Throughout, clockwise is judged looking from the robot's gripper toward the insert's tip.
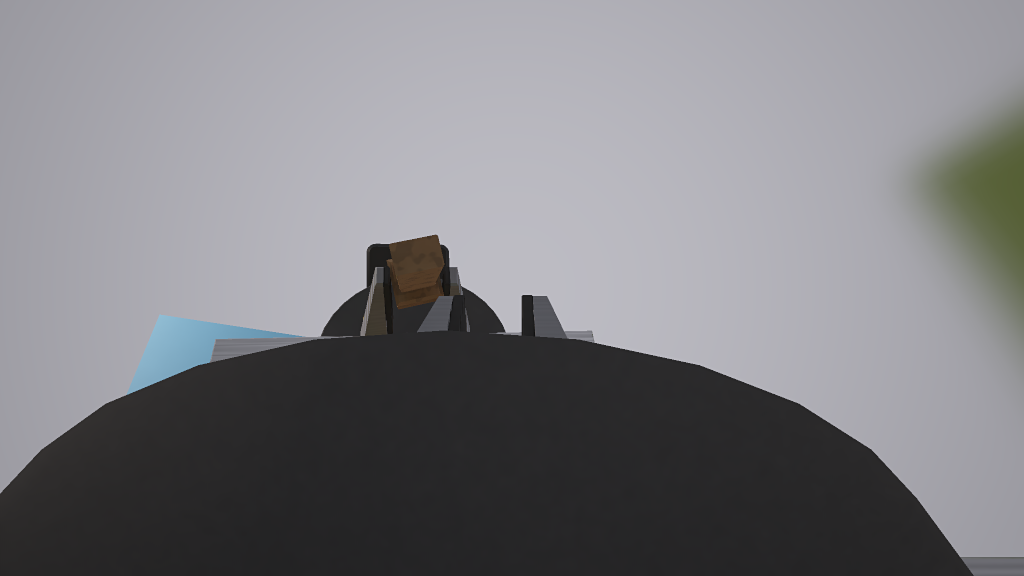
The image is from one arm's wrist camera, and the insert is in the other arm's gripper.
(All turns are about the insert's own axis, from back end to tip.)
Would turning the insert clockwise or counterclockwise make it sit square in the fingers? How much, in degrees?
Counterclockwise, 12.1°
